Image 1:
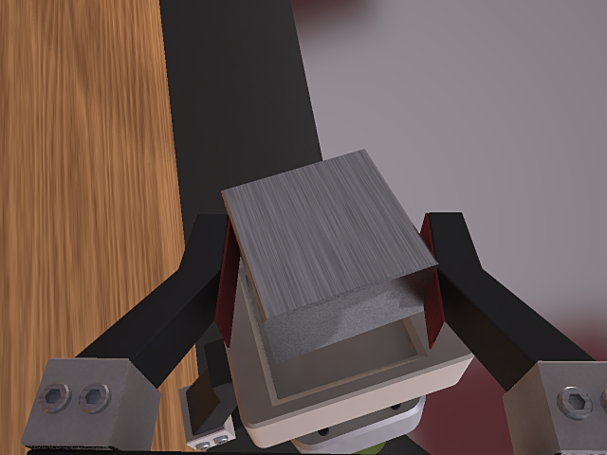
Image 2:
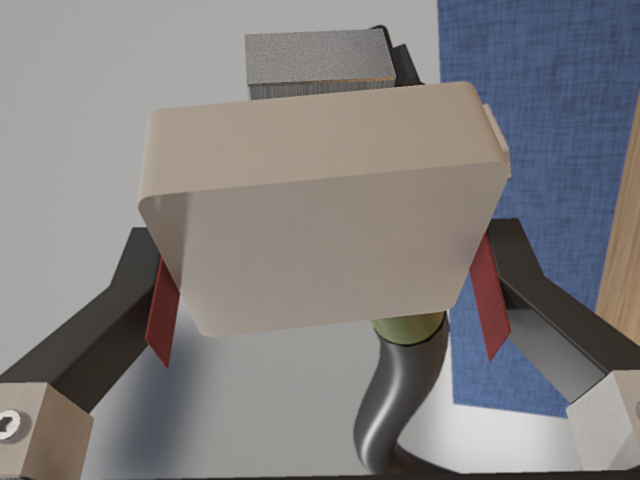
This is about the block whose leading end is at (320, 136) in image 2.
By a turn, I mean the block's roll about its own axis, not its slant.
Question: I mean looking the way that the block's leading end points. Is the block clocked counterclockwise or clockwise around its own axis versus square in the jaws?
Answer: counterclockwise
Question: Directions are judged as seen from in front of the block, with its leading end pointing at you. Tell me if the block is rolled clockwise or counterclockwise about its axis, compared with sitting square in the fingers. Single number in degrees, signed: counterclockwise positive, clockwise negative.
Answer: -21
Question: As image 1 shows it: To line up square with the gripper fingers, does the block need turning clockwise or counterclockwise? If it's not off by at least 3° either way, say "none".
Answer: clockwise
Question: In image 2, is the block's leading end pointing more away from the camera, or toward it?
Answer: toward
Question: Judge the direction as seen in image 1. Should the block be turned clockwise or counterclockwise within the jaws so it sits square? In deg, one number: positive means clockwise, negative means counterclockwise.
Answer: +21
